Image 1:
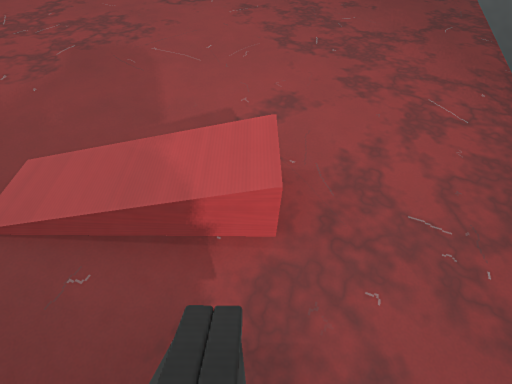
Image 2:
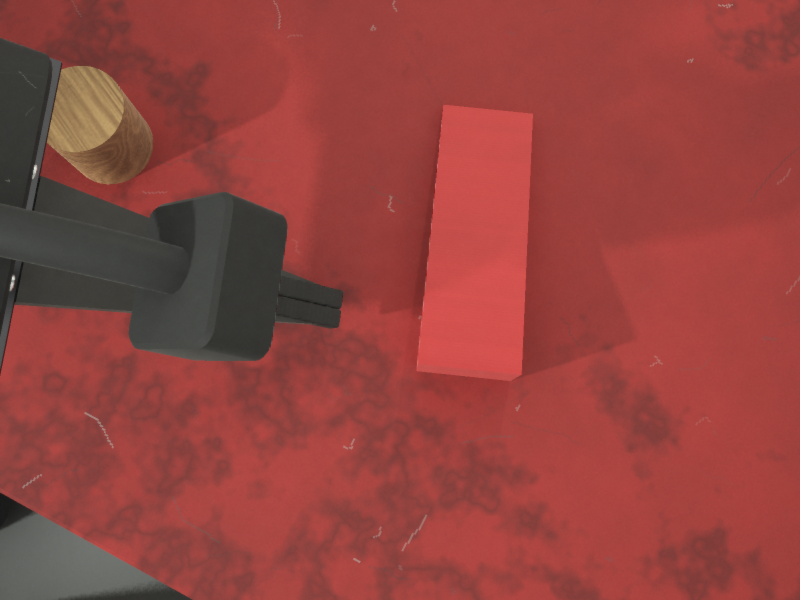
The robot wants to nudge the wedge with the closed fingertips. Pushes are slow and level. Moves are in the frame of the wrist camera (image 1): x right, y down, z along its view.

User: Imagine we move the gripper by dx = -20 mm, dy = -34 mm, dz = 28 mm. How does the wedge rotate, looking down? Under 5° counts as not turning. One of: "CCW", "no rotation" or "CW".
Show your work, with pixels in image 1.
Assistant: The push goes from (214, 316) to (173, 191).
In image 1, it goes mostly up.
The center of mass is at (172, 181). Projected to the push's height, it's at (169, 172).
The push's line passes through the center of mass.
Pushing up, through the center of mass, slides it with almost no turn.
Answer: no rotation

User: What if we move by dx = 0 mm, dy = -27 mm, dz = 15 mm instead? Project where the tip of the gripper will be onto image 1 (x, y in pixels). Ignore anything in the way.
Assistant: (221, 212)

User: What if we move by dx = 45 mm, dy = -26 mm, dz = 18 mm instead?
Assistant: (354, 214)

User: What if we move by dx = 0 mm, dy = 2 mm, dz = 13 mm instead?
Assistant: (220, 305)

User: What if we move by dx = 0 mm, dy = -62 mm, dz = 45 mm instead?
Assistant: (230, 128)
